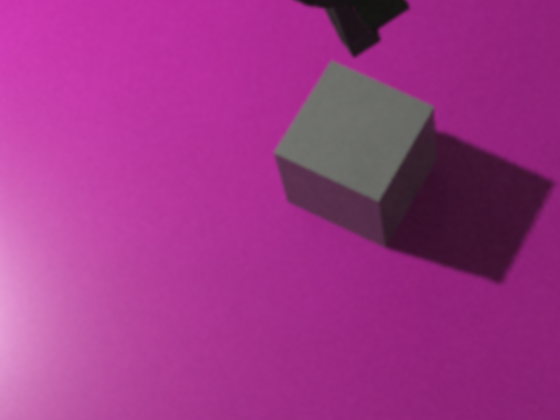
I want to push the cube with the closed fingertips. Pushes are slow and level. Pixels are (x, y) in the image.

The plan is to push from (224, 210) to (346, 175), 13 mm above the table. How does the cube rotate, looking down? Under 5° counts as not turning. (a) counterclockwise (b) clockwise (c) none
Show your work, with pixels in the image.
In the image, it goes mostly right.
The center of mass is at (358, 155). Projected to the push's height, it's at (361, 170).
The push's line passes through the center of mass.
Pushing right, through the center of mass, slides it with almost no turn.
Answer: c
